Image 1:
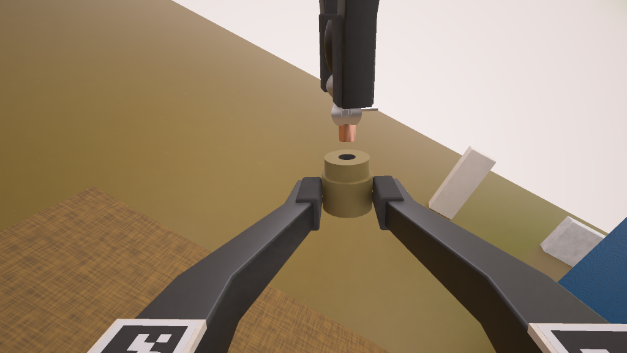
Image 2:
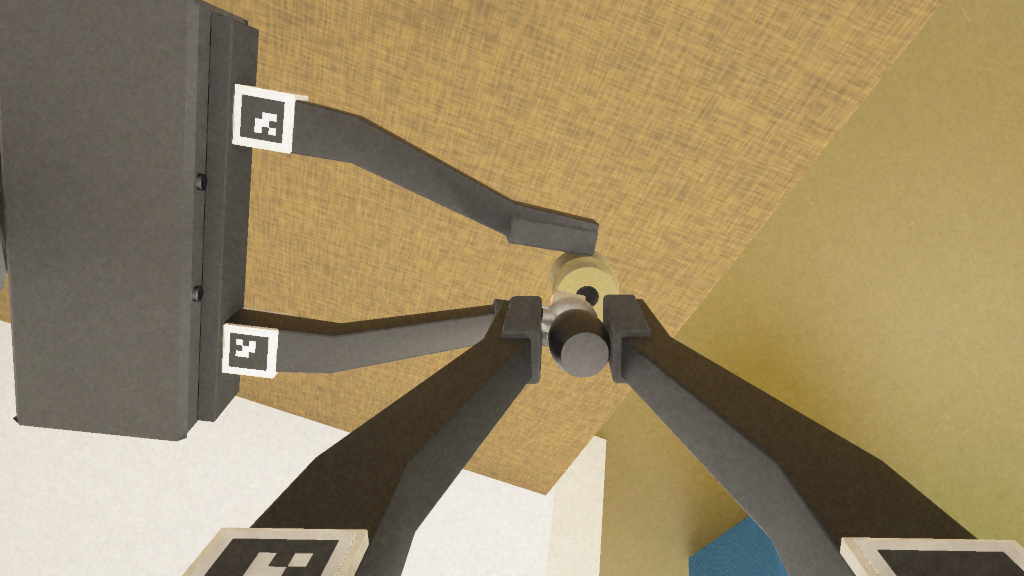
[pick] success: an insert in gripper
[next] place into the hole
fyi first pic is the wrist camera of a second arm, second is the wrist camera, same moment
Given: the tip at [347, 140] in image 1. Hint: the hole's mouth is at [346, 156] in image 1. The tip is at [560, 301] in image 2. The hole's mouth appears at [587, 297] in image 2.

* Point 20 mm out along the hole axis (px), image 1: [346, 111]
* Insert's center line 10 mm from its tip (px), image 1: [346, 115]
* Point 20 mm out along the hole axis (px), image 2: [593, 316]
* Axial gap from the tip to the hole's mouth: 10.3 mm
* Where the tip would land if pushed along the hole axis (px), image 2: [559, 292]
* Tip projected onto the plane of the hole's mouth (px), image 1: [347, 164]
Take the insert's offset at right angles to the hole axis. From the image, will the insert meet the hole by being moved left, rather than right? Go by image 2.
No
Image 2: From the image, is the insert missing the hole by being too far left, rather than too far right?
Yes
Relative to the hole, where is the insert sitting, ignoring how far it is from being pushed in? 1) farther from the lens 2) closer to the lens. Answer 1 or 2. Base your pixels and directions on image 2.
2
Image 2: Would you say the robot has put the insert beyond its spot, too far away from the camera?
No
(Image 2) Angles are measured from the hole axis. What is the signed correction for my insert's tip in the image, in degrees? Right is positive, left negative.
4°
